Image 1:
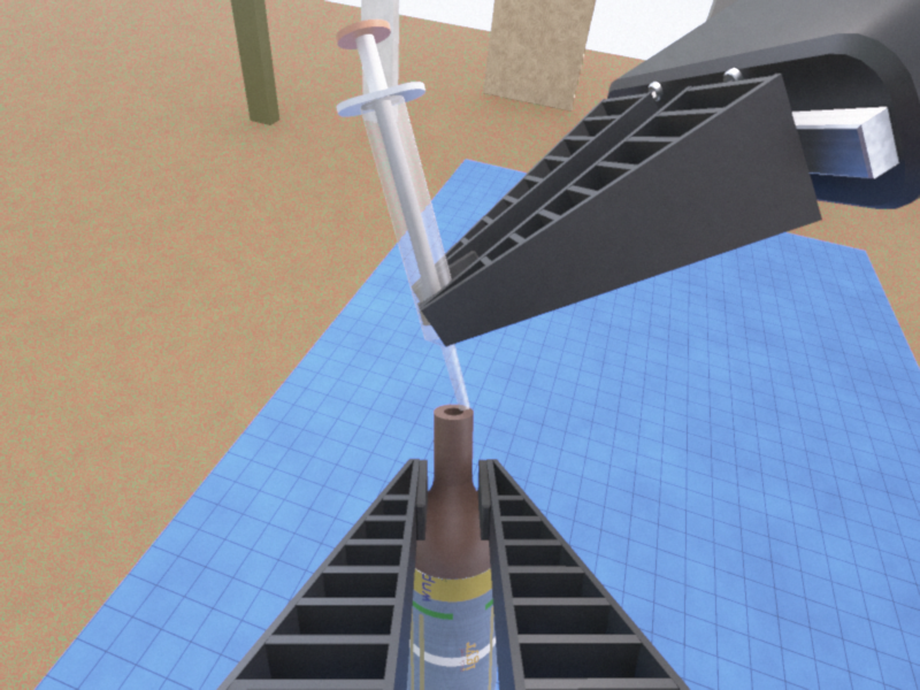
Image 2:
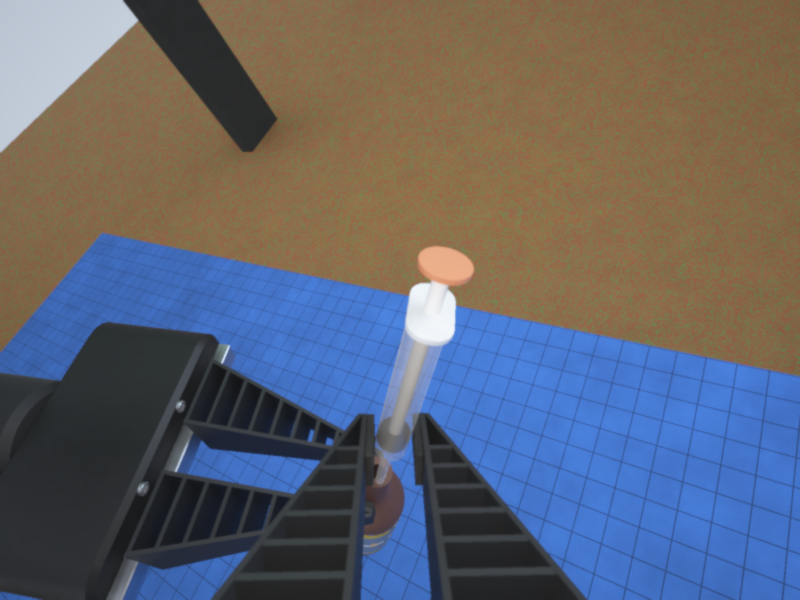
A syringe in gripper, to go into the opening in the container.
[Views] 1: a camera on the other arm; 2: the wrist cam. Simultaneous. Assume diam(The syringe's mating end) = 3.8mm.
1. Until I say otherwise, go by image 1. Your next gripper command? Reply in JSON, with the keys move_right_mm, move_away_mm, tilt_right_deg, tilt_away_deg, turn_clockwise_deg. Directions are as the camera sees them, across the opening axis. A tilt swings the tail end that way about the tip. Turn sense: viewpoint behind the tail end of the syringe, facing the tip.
{"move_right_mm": -3.1, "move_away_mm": -1.3, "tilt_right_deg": 15, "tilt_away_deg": -3, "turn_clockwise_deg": 0}
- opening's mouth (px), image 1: [453, 411]
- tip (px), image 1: [464, 408]
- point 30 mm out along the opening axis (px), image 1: [454, 305]
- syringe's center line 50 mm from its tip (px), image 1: [416, 231]
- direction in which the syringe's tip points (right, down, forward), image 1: [0.25, 0.94, 0.22]
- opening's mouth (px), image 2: [377, 471]
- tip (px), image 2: [379, 480]
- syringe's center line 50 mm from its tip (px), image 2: [406, 393]
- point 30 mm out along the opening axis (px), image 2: [383, 445]
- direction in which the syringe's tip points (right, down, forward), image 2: [-0.19, 0.76, 0.63]
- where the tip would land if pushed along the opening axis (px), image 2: [379, 480]
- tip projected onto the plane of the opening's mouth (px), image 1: [464, 409]
